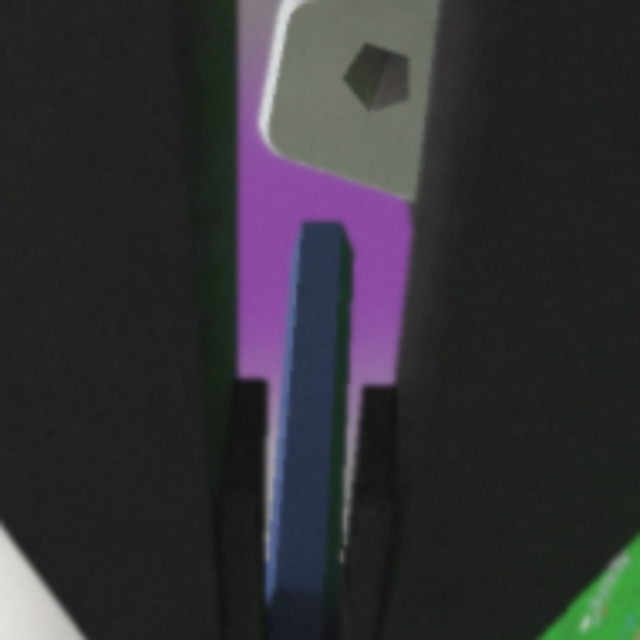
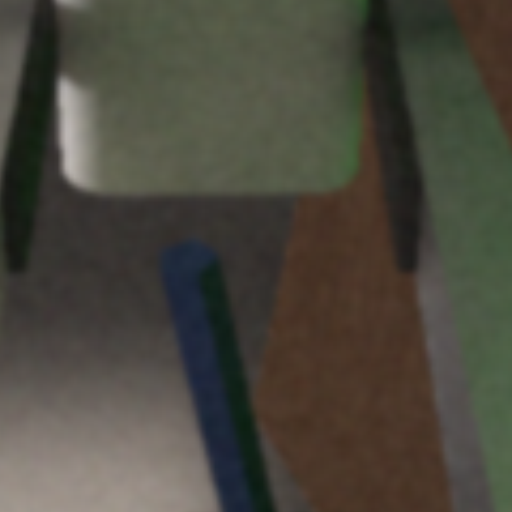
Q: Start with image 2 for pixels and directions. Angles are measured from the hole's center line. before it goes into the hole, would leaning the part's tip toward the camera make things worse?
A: no
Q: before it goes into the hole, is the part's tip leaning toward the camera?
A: no
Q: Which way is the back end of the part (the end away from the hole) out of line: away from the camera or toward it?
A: Toward it
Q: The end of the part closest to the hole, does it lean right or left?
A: It leans left.
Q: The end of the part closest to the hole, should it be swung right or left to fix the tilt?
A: It should be swung right.
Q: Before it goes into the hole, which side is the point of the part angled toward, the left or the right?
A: It's angled toward the left.
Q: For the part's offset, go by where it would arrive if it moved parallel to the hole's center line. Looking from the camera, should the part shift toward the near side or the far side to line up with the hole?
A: Near side
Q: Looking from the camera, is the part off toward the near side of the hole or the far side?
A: Far side
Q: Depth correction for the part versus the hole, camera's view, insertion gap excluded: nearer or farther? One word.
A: nearer
